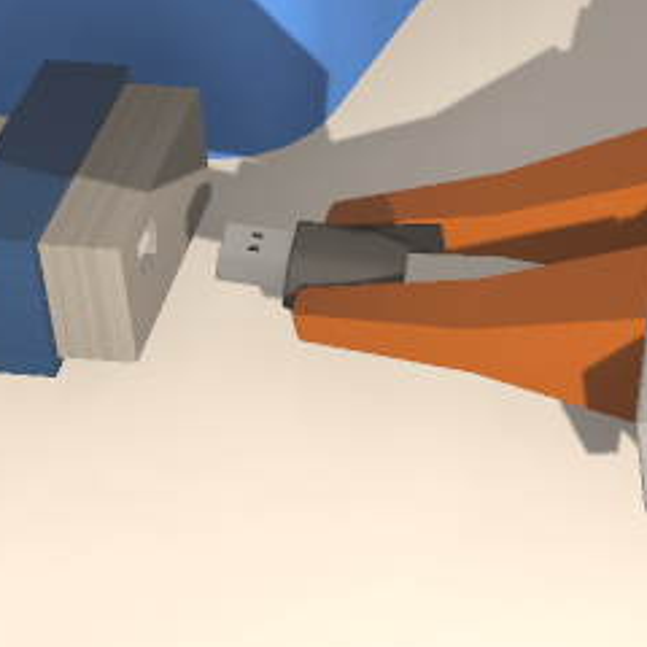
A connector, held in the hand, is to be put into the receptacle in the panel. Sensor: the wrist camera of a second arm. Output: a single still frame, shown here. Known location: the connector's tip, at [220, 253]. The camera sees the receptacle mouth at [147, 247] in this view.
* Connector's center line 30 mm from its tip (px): [393, 279]
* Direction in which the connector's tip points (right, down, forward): [-0.98, -0.17, -0.09]
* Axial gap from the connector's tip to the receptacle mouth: 13.3 mm
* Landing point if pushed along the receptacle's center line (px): [145, 247]
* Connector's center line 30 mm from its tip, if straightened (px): [392, 265]
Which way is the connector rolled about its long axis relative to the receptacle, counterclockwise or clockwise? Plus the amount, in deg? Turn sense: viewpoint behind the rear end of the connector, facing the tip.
Clockwise, 1 degree
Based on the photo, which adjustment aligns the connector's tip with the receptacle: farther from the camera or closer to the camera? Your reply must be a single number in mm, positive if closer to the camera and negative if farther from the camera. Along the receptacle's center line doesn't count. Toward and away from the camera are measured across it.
-1.2
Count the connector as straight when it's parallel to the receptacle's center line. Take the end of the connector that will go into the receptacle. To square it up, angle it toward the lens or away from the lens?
Away from the lens
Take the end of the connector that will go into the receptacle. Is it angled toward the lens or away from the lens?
Toward the lens
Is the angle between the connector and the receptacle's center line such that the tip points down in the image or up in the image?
Up
